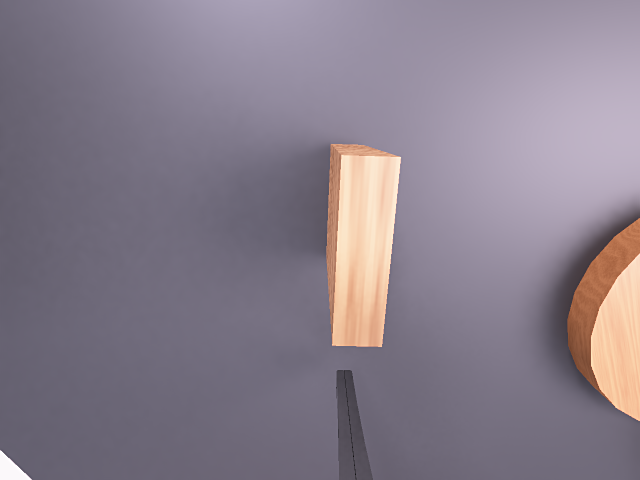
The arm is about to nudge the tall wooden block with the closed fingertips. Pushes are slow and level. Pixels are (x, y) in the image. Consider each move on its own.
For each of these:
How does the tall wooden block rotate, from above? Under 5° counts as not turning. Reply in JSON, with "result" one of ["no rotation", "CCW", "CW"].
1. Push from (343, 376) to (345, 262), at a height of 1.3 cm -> {"result": "no rotation"}
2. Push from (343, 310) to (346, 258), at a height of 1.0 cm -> {"result": "no rotation"}
